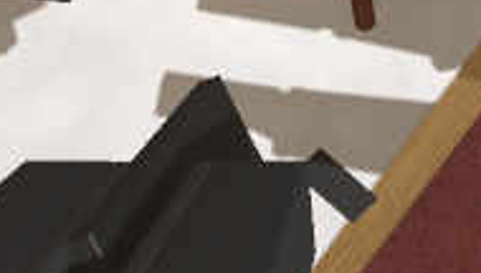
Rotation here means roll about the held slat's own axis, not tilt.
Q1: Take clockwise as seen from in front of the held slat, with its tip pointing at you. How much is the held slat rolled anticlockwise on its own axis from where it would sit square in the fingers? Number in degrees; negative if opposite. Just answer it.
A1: -20

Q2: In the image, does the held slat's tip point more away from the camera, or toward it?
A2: Away

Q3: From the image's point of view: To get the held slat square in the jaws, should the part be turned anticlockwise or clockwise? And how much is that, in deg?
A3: 20° clockwise

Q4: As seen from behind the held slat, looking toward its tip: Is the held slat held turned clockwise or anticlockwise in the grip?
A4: Anticlockwise

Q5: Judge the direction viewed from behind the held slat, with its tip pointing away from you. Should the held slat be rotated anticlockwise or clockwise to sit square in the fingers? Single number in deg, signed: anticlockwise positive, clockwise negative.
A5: -20
